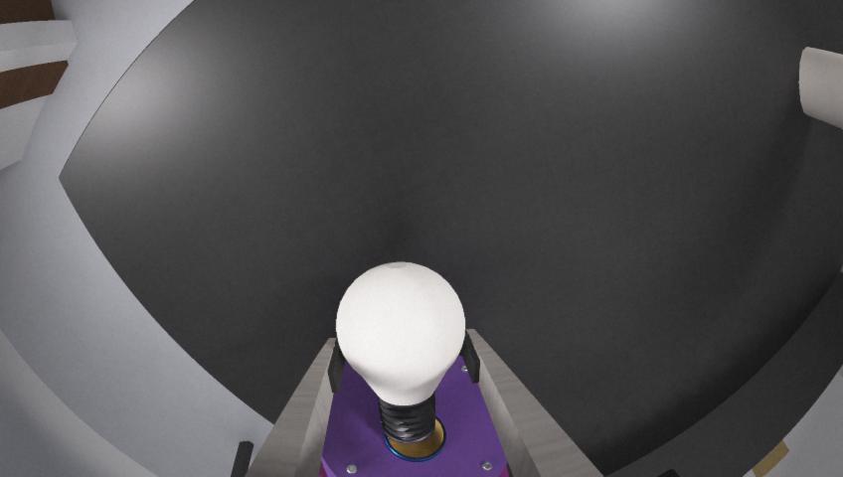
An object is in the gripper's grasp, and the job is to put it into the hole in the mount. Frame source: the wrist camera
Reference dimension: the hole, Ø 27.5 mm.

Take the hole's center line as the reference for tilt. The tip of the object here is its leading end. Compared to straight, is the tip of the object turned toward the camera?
Yes
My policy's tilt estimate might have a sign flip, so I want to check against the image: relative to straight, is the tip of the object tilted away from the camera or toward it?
The tip is tilted toward the camera.
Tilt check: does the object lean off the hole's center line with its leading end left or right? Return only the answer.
right
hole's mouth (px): (415, 432)
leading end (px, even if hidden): (408, 425)
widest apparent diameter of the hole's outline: 57 px
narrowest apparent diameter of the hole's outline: 47 px
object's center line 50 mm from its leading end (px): (401, 339)
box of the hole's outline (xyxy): [387, 410, 443, 457]
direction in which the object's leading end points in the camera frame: [0.04, 0.98, 0.22]
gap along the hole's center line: 3.7 mm
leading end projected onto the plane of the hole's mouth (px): (408, 429)
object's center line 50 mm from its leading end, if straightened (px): (423, 361)
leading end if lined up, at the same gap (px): (416, 429)
